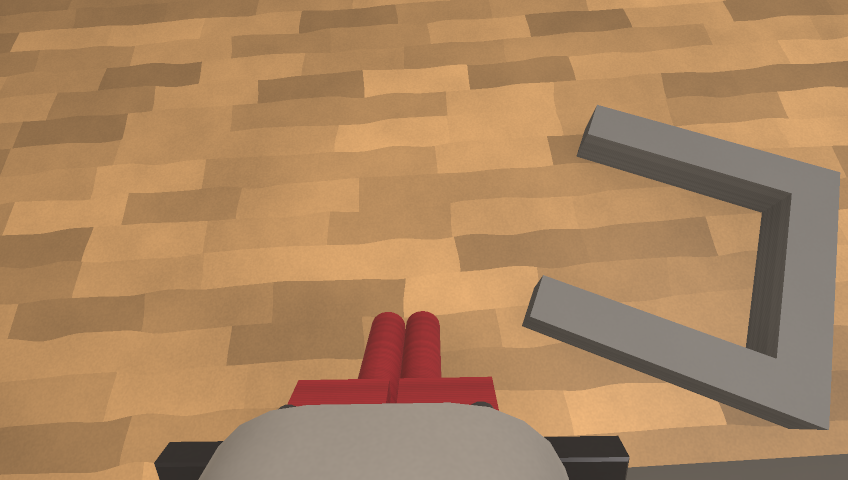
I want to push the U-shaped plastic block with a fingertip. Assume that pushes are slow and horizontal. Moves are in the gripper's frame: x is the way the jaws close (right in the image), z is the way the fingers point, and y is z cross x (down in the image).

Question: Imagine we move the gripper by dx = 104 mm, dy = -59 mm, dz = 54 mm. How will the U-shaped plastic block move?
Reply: It slides, and turns clockwise by about 45° (seen from above).
